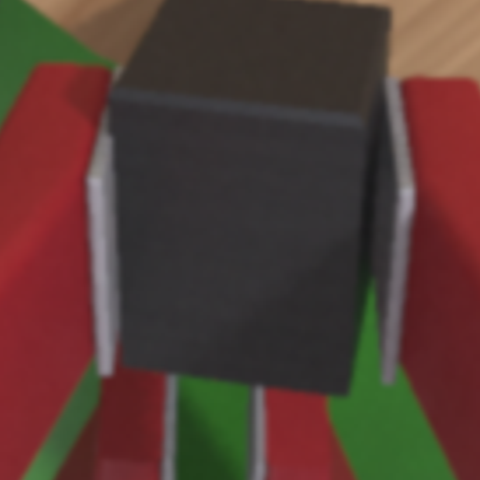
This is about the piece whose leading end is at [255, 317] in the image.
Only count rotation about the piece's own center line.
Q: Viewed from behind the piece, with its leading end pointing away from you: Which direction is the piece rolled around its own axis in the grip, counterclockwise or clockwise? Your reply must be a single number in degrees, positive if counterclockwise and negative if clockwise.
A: -10

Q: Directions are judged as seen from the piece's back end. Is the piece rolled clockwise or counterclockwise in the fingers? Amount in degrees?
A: Clockwise, 10°
